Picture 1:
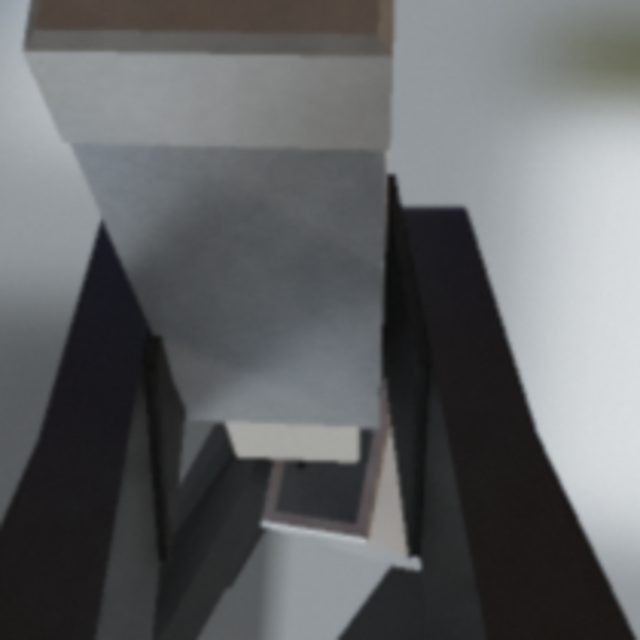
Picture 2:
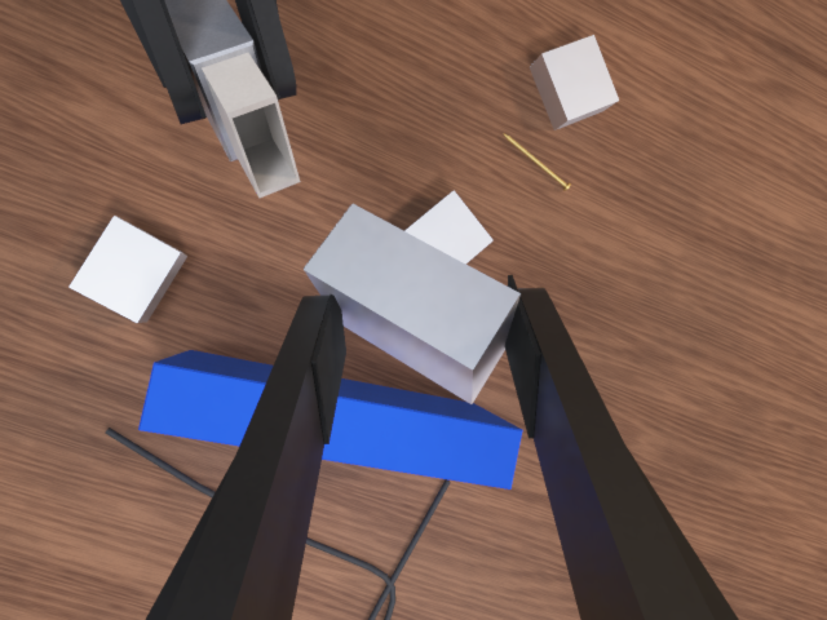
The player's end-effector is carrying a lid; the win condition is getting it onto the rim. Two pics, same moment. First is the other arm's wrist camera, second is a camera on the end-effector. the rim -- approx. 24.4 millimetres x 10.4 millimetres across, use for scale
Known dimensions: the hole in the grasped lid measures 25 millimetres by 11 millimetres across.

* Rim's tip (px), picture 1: (304, 327)
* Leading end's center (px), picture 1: (335, 410)
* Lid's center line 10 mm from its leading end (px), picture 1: (375, 429)
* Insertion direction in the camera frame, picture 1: [-0.07, -0.39, -0.92]
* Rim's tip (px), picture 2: (267, 150)
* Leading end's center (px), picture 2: (344, 269)
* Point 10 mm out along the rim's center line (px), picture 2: (284, 180)
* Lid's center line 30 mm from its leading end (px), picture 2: (479, 347)
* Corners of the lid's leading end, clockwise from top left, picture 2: (351, 202), (376, 270), (339, 323), (301, 268)
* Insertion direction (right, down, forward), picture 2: [-0.48, -0.74, 0.47]
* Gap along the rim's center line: 34.9 mm
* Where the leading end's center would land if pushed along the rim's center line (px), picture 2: (278, 157)
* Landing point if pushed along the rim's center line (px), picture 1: (326, 298)
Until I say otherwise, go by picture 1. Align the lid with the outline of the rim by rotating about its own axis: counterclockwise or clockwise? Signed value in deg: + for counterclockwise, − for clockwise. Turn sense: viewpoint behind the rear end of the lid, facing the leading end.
-10
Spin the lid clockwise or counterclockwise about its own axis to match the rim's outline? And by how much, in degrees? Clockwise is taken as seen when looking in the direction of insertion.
Clockwise, 10 degrees
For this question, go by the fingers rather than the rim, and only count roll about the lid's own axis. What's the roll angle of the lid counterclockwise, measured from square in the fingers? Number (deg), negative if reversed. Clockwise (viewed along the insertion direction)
6
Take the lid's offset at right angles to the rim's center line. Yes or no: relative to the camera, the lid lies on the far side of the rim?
Yes
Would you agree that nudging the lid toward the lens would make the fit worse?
No
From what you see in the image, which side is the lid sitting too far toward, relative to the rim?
The right
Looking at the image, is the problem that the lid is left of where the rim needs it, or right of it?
It's right of it.
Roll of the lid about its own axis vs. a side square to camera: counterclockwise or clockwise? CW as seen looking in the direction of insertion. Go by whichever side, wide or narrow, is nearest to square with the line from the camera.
Clockwise
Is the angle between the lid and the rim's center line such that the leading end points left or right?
Left
